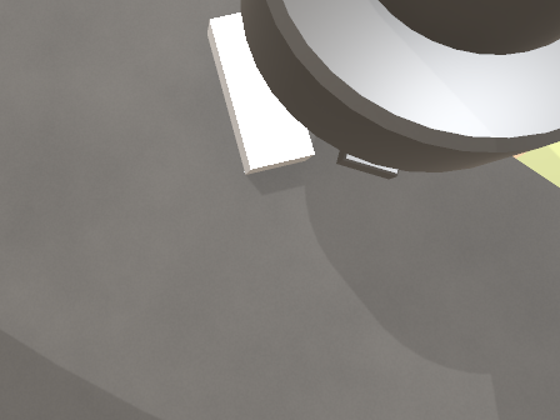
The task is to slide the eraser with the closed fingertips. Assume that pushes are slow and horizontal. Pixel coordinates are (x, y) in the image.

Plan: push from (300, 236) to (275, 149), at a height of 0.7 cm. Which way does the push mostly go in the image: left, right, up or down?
up

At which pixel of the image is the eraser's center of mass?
(257, 90)

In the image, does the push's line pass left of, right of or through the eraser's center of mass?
Through it

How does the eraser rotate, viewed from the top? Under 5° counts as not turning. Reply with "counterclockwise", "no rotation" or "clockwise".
no rotation
